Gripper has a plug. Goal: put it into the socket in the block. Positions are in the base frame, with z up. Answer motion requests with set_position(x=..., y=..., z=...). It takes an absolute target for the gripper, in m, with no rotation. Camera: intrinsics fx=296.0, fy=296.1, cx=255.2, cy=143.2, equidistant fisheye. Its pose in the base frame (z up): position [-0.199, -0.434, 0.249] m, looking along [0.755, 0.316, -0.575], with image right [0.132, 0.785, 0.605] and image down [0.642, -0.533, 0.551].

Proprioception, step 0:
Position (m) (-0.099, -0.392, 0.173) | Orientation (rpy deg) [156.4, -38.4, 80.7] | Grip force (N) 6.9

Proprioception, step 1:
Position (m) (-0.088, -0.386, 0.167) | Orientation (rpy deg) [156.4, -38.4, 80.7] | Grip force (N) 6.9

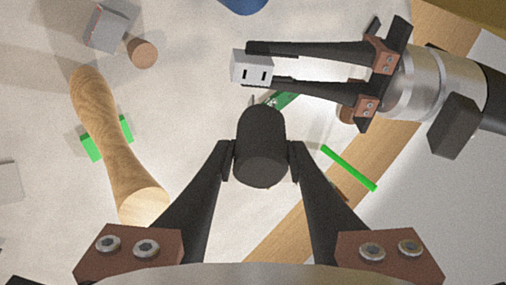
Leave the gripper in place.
set_position(x=-0.088, y=-0.386, z=0.167)
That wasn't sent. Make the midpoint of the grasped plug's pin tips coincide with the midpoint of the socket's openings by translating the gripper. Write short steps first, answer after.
Now at (-0.088, -0.386, 0.167)
Move by (-0.001, 0.013, -0.023)
x: -0.088 - 0.001 = -0.089
y: -0.386 + 0.013 = -0.373
z: 0.167 - 0.023 = 0.144
Final answer: set_position(x=-0.089, y=-0.373, z=0.144)
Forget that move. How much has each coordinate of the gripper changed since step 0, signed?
(0.011, 0.006, -0.006)
